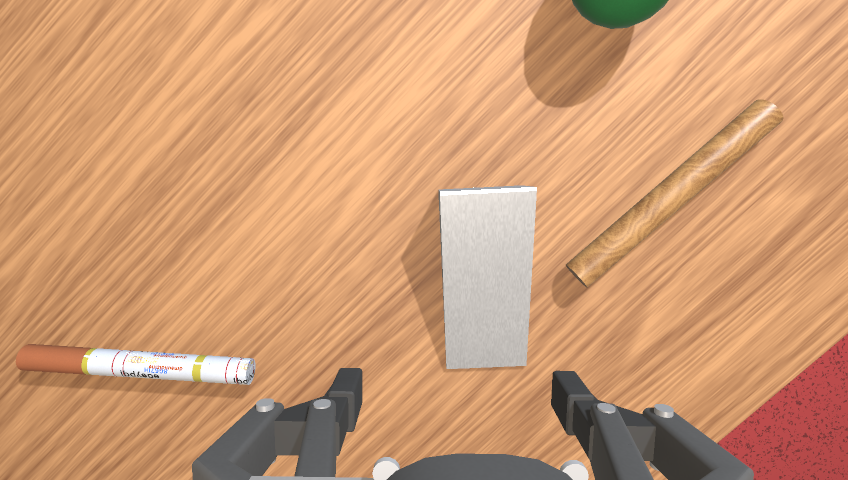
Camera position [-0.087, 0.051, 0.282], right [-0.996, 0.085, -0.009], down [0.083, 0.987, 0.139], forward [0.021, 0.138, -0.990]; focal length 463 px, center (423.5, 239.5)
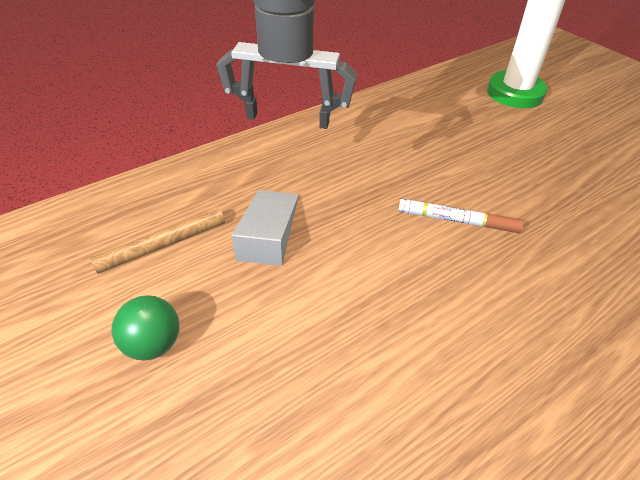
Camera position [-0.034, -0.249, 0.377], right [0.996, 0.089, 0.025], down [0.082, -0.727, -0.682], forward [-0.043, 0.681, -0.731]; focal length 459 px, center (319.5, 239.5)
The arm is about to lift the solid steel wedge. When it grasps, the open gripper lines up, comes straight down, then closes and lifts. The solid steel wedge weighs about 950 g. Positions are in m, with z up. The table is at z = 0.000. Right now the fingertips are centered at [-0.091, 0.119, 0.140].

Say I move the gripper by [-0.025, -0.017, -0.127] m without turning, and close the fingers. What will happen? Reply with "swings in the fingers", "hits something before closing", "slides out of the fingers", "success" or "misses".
success

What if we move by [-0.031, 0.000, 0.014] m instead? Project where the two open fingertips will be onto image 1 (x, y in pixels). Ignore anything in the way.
[461, 398] and [671, 401]

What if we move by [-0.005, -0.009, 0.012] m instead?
[370, 375] and [578, 377]
